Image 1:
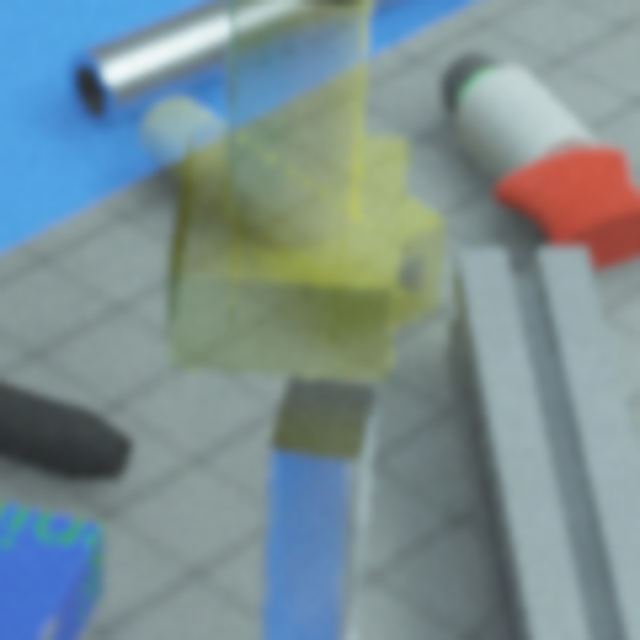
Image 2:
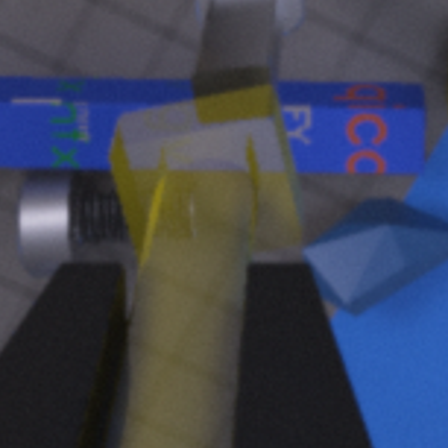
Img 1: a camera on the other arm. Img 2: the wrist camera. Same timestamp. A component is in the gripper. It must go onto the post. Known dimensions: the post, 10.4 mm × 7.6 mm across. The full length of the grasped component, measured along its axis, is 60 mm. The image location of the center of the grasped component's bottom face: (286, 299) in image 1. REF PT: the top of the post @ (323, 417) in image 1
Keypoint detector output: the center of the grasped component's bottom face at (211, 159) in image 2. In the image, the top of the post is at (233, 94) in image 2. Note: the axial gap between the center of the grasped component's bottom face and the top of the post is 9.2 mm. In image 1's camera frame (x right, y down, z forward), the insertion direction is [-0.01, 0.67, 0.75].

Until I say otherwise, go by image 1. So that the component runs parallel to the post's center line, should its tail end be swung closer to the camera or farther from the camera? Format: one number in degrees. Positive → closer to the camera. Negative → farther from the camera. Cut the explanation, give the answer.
-1.1
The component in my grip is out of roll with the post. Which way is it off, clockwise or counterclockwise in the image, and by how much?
Counterclockwise, by 5.4°.
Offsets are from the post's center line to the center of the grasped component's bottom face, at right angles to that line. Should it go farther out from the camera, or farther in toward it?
Farther in toward the camera, 3 mm.
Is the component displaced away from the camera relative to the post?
Yes
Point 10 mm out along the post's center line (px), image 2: (226, 132)
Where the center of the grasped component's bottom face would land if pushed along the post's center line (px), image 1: (282, 393)
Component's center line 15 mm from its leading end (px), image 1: (293, 133)
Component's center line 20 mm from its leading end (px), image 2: (198, 250)
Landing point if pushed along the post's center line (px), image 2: (218, 123)
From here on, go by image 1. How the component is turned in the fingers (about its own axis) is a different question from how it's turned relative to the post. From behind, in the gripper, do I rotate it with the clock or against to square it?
with
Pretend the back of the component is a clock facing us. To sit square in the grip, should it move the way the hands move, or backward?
It should move the way the hands move, 12.5°.
